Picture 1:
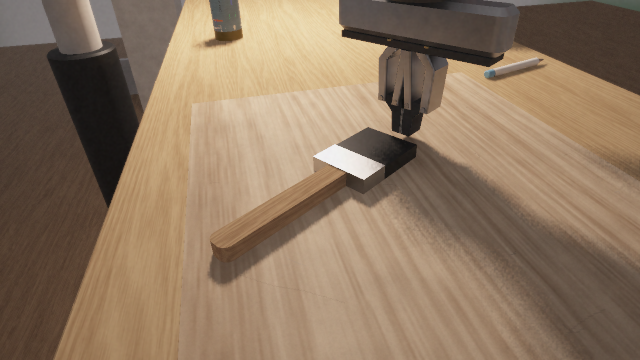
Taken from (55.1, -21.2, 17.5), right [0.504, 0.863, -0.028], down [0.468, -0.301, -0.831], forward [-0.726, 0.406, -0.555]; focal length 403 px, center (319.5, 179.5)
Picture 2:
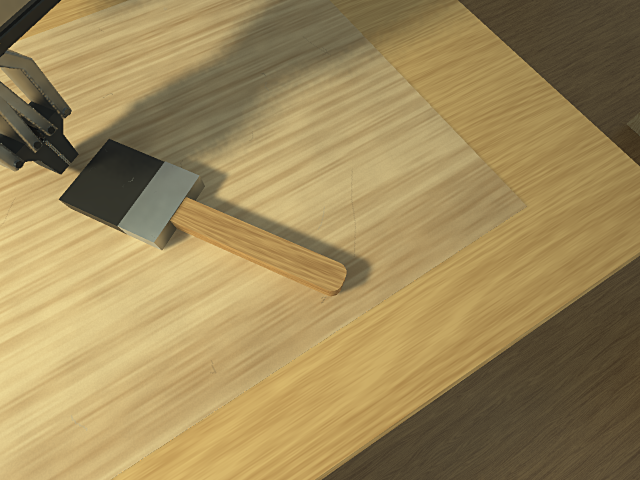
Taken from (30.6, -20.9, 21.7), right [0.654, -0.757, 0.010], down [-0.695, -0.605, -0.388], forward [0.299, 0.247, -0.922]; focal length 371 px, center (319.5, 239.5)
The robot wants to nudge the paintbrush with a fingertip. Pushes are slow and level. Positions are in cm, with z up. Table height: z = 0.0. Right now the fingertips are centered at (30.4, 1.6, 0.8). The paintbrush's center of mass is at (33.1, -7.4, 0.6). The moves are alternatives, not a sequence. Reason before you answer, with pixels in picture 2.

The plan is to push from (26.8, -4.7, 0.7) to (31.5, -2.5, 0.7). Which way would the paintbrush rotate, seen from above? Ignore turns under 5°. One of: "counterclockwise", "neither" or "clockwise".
Center of mass: (180, 212)
Path: (70, 256) to (111, 184)
Looking along the push, its line passes 5.1 cm left of the center of mass.
Pushing on the left turns it clockwise.
Answer: clockwise

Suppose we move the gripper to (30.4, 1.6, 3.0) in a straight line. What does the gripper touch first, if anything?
Path of the gripper's tip: (58, 159) to (36, 138)
Height above the table: 0.8 cm to 3.0 cm
Nothing is in the way.
Answer: Nothing

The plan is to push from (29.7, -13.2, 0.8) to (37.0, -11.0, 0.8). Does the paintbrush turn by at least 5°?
Center of mass: (180, 212)
Path: (201, 311) to (264, 203)
Looking along the push, its line passes 4.6 cm right of the center of mass.
Pushing on the right turns it counterclockwise.
Answer: Yes.

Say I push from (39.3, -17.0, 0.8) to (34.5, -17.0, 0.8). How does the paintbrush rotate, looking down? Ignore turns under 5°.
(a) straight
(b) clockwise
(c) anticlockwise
Center of mass: (180, 212)
Path: (360, 235) to (308, 292)
Looking along the push, its line passes 9.6 cm left of the center of mass.
Pushing on the left turns it clockwise.
Answer: b

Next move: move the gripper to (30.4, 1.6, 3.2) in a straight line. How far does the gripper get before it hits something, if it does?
Path of the gripper's tip: (58, 159) to (33, 135)
Height above the table: 0.8 cm to 3.2 cm
Nothing is in the way.
Answer: All the way

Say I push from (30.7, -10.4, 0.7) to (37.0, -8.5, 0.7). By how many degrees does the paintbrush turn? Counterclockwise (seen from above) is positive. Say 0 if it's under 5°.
Center of mass: (180, 212)
Path: (183, 269) to (237, 182)
Looking along the push, its line passes 2.2 cm right of the center of mass.
Pushing on the right turns it counterclockwise.
Answer: 37
